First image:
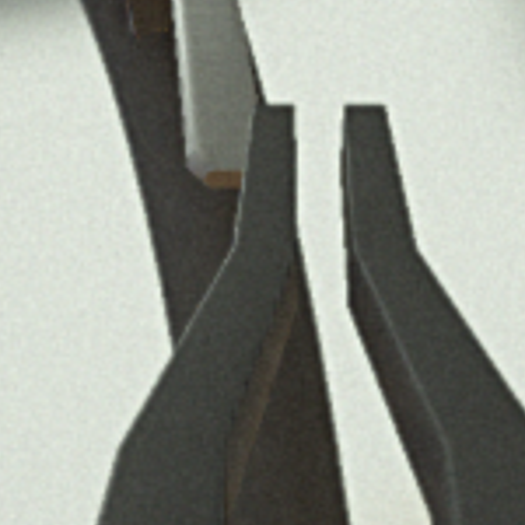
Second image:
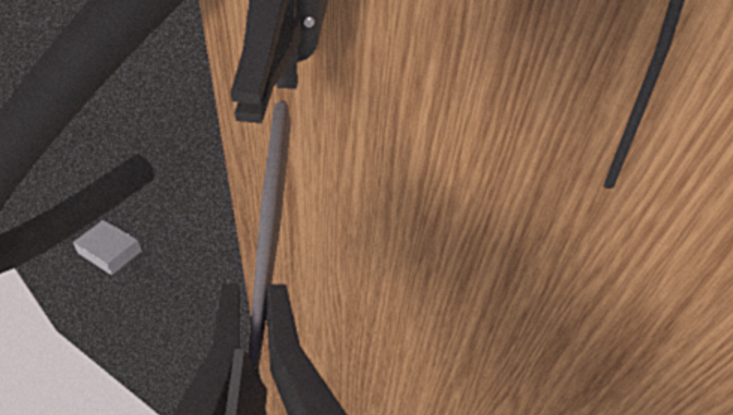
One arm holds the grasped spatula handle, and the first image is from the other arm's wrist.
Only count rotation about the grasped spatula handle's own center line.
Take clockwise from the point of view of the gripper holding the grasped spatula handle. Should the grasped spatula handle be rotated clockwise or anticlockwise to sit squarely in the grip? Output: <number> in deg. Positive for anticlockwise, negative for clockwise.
-15
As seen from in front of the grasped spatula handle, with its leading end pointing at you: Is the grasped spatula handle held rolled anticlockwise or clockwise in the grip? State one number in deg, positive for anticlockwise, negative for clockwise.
-15
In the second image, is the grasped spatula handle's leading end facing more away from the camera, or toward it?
away
